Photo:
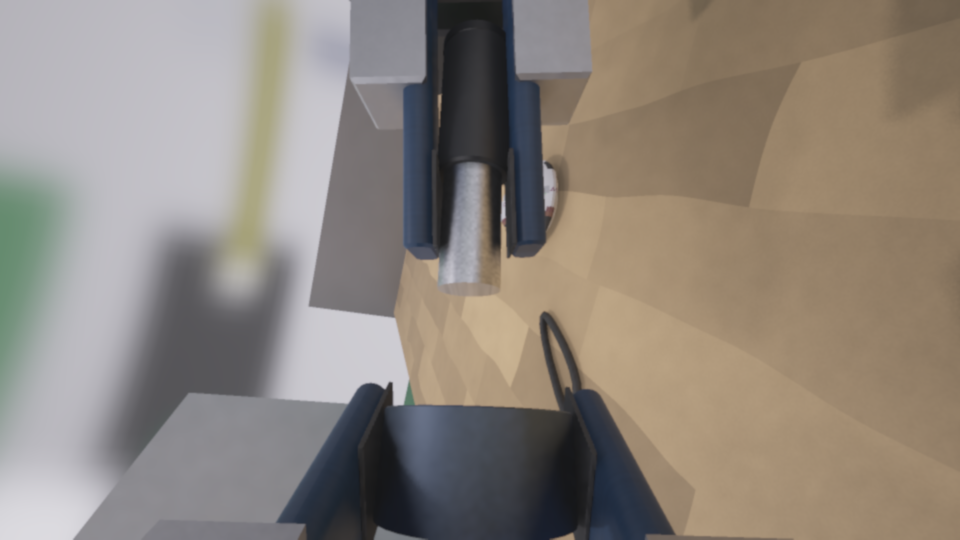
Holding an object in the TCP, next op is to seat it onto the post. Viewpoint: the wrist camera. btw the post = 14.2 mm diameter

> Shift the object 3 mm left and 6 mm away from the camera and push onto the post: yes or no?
No. Swing the object's tail end 5° away from the camera, pivoting on its leading end. Then make that move, and slide it straight on.
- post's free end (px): x=468, y=289
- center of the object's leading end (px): x=478, y=410
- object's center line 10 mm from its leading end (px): x=476, y=467
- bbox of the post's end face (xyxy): [437, 282, 500, 296]
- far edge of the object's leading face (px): x=477, y=414
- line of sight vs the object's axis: 88°
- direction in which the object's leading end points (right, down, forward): [0.03, -0.93, 0.36]
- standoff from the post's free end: 25 mm
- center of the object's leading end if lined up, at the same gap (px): x=464, y=408
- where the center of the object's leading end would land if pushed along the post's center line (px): x=482, y=283
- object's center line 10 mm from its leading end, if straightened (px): x=477, y=467
